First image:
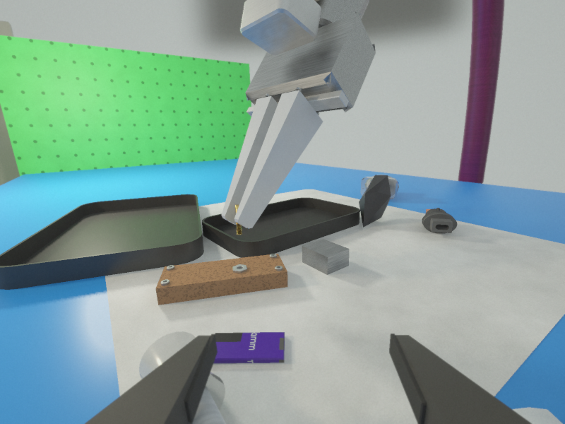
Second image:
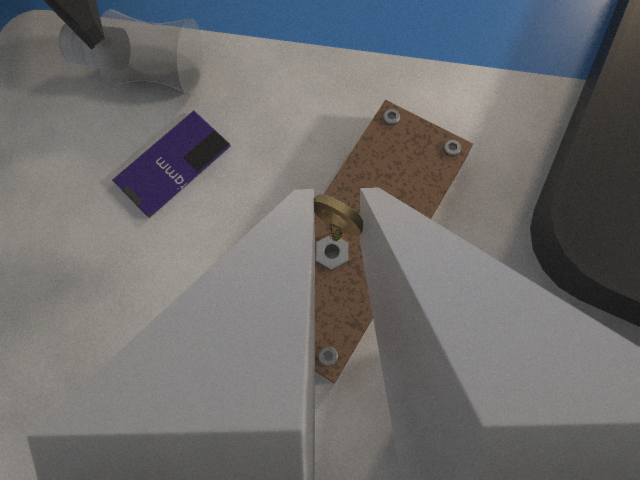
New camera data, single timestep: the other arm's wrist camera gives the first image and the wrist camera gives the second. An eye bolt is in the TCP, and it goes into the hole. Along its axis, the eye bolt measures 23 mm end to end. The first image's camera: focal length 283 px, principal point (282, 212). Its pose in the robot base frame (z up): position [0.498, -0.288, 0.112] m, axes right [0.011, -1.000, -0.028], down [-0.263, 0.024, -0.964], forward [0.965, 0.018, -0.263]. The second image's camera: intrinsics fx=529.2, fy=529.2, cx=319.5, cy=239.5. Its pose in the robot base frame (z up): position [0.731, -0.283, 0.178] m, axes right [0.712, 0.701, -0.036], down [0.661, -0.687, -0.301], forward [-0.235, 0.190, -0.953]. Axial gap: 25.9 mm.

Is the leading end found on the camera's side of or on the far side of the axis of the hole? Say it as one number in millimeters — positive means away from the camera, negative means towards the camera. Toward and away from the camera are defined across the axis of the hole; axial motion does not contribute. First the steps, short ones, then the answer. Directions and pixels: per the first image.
The first image: leading end at (239, 233), hole at (239, 267)
The second image: leading end at (336, 235), hole at (331, 250)
Let g be the gap along the axis, d the offset away from the first image's camera, and s the offset to the right in the first image
s ≈ 1.7 mm
In the first image it looks 24.7 mm out along the axis: 0.9 g + 0.43 d = 24.7
In the second image it looks 1.5 mm across the axis (right is positive): 0.8 d - 0.59 s = 1.5
Solving: g = 25.9 mm, d = 3.1 mm
Answer: 3.1
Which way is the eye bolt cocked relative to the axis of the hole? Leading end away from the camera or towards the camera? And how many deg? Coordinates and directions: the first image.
towards, 1°
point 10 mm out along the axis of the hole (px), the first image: (238, 255)
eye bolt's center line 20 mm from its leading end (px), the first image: (237, 208)
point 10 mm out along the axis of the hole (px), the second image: (331, 241)
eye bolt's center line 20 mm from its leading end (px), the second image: (338, 208)
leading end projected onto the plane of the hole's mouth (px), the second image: (336, 260)
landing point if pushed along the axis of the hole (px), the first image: (241, 265)
